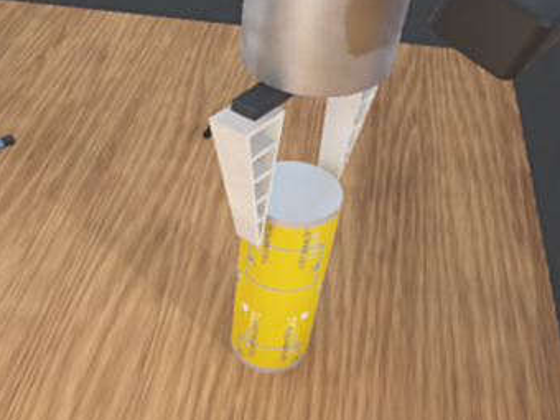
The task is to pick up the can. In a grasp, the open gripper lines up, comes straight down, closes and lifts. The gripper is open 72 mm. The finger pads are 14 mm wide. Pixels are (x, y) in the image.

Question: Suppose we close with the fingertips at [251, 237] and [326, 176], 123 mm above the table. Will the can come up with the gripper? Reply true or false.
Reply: true
